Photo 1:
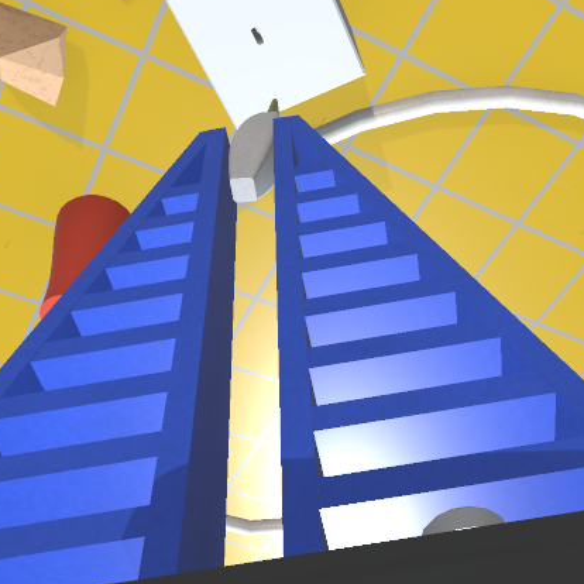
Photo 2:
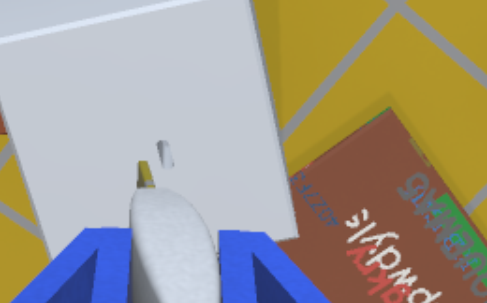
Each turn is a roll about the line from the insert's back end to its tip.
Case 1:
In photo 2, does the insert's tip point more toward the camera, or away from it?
Away
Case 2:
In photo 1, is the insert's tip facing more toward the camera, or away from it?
Away
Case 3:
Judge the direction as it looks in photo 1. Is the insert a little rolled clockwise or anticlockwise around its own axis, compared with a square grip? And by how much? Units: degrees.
Clockwise, 3 degrees
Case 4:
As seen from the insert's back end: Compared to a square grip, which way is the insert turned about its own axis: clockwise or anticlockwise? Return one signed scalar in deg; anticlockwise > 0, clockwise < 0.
-3
